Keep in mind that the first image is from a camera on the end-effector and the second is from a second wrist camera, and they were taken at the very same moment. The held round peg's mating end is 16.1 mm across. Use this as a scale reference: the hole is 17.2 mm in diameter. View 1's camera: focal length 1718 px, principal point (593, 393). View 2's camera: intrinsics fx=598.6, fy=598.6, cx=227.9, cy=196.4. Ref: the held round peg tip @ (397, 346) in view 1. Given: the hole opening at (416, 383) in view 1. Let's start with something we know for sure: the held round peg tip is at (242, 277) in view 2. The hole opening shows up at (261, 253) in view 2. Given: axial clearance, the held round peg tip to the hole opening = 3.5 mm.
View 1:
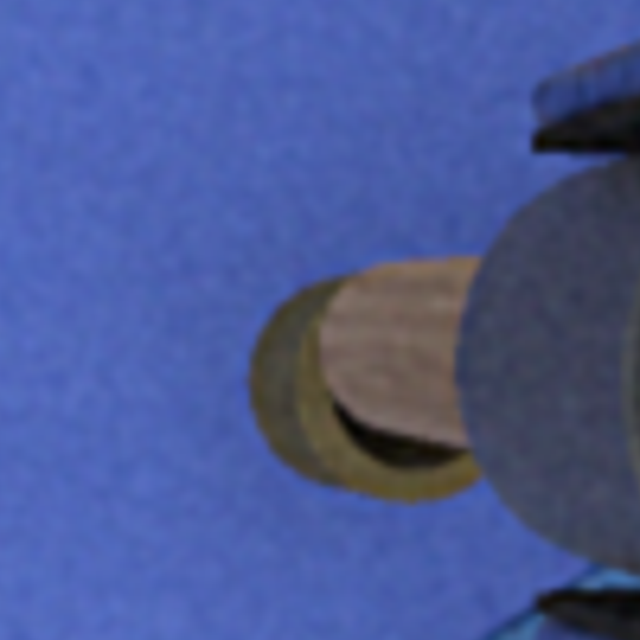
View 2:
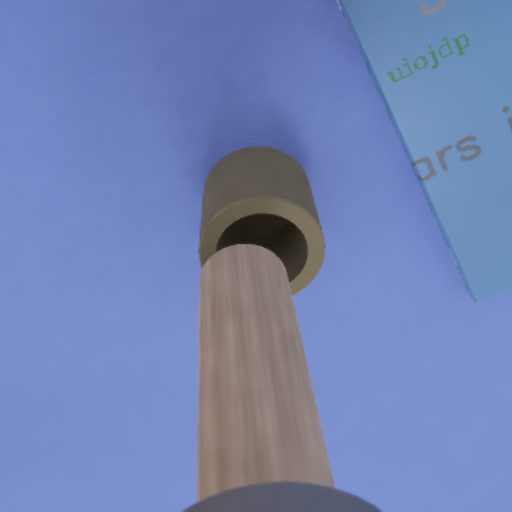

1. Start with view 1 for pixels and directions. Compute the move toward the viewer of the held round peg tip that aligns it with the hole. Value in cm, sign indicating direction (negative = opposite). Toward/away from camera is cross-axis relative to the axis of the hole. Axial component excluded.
-0.29

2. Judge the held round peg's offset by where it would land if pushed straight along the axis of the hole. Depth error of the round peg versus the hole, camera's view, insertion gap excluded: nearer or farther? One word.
nearer

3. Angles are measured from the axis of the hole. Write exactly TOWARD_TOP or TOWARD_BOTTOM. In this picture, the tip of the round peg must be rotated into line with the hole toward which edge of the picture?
TOWARD_BOTTOM

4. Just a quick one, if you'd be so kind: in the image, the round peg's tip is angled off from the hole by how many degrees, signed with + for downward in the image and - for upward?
-2°

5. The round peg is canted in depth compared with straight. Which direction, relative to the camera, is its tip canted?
Toward the camera

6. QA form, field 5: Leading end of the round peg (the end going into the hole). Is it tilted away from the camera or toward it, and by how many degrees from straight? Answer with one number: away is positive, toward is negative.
-2°

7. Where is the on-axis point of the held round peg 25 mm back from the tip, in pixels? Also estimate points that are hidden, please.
(492, 353)

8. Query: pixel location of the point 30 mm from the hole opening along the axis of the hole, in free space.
(523, 385)

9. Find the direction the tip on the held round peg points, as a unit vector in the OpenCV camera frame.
[-0.41, -0.05, 0.91]

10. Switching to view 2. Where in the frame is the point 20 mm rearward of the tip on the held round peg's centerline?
(250, 350)

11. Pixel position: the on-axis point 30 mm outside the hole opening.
(272, 370)

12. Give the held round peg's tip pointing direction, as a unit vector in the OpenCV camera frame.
[-0.04, -0.44, 0.90]

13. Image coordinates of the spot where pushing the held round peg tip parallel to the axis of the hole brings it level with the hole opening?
(242, 266)

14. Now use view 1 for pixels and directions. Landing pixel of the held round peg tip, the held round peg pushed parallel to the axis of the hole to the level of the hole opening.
(387, 346)

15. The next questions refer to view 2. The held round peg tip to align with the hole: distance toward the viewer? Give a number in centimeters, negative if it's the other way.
+0.27

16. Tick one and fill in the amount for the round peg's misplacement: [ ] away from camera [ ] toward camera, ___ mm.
Away from camera, 2.7 mm
